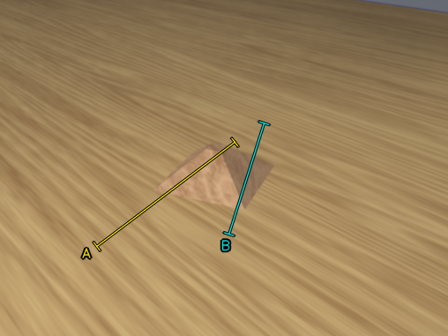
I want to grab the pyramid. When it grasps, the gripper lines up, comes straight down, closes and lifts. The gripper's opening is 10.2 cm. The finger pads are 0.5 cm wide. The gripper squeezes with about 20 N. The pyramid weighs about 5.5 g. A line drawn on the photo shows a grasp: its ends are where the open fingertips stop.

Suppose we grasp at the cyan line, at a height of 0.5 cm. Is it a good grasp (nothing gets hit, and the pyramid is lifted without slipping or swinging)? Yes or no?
No
